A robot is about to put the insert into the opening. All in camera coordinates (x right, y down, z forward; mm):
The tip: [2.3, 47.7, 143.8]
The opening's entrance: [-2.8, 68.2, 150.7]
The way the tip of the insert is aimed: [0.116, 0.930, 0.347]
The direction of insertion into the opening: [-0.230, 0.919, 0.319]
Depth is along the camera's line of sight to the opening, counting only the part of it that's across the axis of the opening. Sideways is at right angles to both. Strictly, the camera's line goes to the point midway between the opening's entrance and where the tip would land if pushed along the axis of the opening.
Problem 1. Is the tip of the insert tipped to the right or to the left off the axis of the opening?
right
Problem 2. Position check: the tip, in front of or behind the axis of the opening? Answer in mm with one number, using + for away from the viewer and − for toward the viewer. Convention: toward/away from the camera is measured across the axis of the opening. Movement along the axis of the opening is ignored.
0.2
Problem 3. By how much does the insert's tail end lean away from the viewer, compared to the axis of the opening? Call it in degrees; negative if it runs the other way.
-5
